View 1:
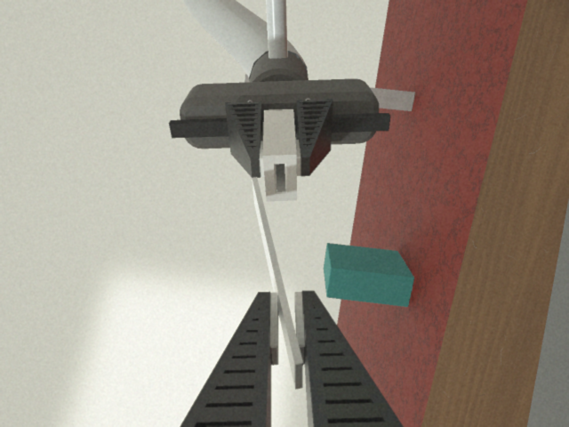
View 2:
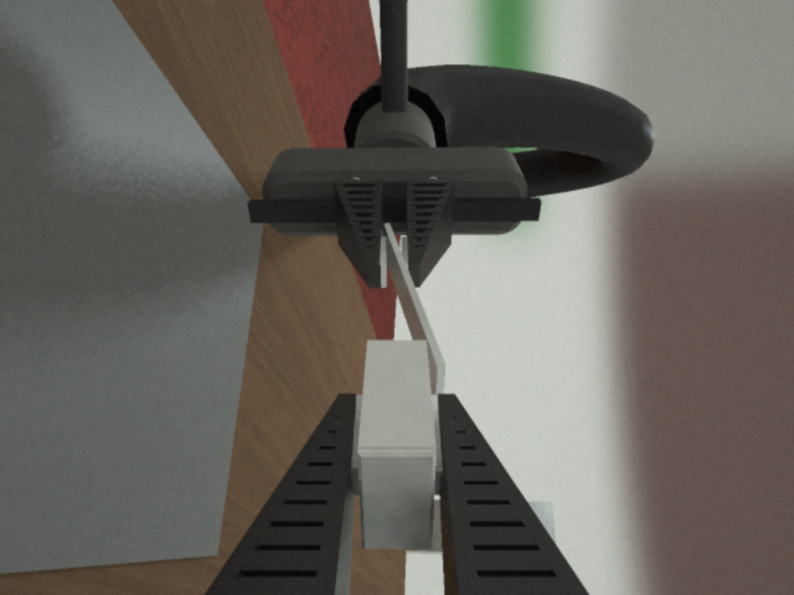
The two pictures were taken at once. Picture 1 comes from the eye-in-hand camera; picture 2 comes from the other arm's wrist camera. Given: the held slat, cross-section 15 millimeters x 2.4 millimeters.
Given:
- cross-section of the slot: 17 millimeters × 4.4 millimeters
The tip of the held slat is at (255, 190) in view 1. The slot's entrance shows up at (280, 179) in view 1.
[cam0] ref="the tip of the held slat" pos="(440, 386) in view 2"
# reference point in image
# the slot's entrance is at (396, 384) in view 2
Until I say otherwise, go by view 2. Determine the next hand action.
Tilt the held slat's tail end 10° to the right and 4° further from the camera, pivoting on its tip. Shift the held slat 11.7 mm to the left and 4.2 mm nearer to the camera. Then push it straight in.
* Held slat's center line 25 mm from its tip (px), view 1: (263, 225)
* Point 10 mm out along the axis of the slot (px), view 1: (280, 193)
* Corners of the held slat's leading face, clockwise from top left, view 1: (251, 177), (257, 176), (259, 202), (254, 203)
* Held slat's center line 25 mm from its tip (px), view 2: (421, 334)
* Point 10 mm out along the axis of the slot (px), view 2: (396, 362)
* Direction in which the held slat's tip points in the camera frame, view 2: [0.17, 0.52, -0.83]
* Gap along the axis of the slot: 3.4 mm
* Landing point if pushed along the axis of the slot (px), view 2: (441, 394)
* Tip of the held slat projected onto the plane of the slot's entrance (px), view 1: (255, 185)
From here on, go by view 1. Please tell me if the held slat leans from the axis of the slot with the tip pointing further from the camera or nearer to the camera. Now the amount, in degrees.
4° further
